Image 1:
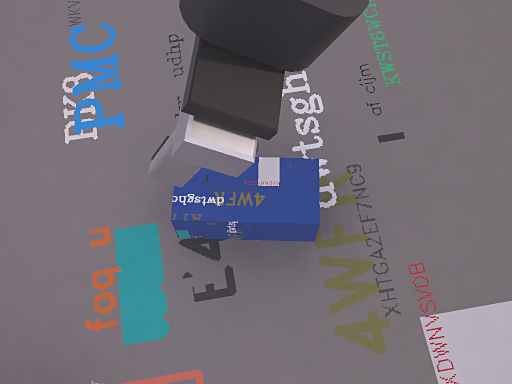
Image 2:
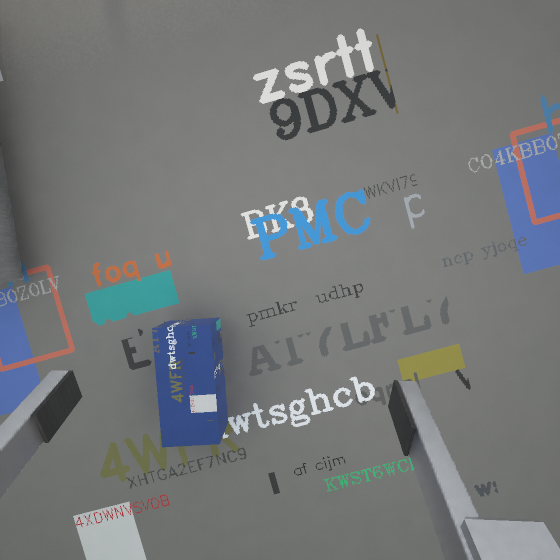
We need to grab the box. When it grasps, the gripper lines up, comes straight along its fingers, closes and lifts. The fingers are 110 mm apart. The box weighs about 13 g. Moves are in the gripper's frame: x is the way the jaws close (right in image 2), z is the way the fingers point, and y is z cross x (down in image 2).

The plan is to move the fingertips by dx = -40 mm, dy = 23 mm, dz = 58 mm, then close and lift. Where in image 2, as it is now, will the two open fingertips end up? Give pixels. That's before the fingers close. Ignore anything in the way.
(80, 334) and (280, 340)

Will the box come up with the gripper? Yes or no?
Yes
